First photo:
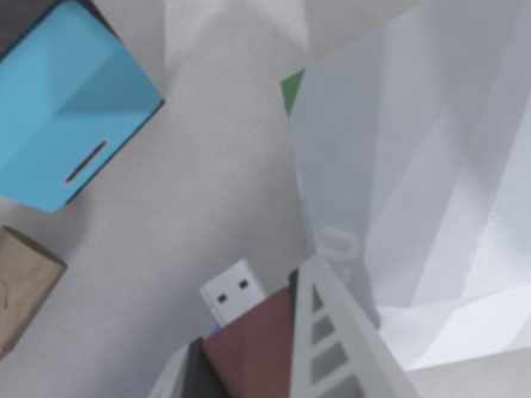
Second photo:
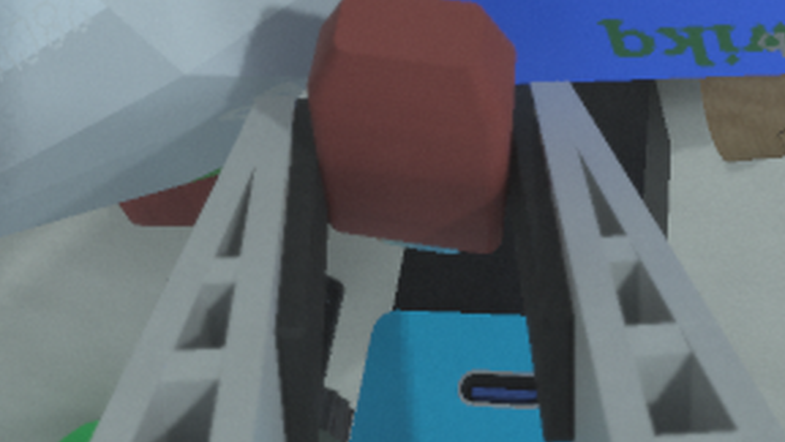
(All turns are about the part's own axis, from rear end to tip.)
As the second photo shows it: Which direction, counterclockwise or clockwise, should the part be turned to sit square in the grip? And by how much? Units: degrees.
Counterclockwise, 12 degrees
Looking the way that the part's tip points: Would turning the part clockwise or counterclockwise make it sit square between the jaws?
Counterclockwise
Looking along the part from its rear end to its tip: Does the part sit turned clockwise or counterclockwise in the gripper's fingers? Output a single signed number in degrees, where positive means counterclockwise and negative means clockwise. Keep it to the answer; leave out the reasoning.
-12
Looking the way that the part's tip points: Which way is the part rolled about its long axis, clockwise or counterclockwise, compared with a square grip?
Clockwise
